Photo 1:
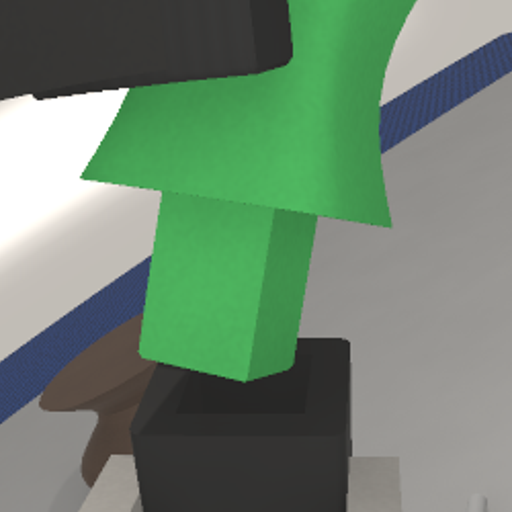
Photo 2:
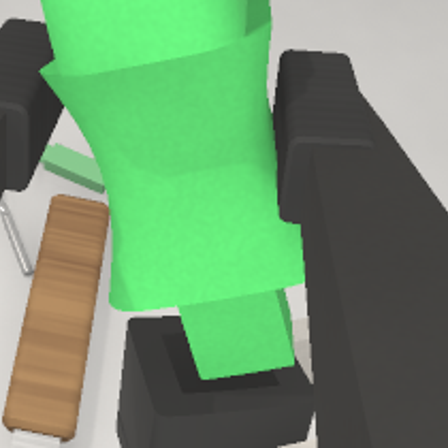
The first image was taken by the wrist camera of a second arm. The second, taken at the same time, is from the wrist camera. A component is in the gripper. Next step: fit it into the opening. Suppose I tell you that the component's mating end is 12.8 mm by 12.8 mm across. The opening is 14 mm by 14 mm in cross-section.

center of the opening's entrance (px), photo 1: [247, 382]
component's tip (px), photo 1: [217, 363]
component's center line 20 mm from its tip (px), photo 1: [246, 180]
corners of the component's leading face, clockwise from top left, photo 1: [141, 357], [193, 348], [288, 369], [245, 381]
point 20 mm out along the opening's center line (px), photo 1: [236, 213]
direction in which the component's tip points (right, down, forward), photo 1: [-0.17, 0.97, 0.17]
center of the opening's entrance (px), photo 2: [218, 359]
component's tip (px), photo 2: [248, 349]
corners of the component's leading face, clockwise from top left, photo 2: [208, 333], [290, 319], [293, 365], [204, 379]
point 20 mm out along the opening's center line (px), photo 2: [237, 250]
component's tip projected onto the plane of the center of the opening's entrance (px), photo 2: [244, 369]
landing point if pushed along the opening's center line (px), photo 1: [220, 395]
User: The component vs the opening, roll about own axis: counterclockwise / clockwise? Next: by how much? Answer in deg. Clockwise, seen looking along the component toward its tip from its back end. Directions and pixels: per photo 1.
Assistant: 17.8 deg clockwise
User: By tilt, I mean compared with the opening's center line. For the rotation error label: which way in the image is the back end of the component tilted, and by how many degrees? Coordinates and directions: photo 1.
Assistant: Right, 13.0°
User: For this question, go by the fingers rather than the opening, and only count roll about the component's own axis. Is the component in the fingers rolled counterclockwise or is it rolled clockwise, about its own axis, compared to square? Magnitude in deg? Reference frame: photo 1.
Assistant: 1.7 deg clockwise
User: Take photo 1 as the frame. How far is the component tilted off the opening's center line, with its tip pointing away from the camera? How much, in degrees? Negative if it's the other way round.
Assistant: -16.9
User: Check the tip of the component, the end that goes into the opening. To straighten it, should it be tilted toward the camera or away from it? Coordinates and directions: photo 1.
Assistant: Away from it
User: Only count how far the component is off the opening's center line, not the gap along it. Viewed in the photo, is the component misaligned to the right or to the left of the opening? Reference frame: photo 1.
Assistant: Left
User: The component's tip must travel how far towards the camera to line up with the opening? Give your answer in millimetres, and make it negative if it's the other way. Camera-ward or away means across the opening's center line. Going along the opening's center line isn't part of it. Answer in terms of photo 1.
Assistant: -2.6
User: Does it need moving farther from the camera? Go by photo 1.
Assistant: Yes.
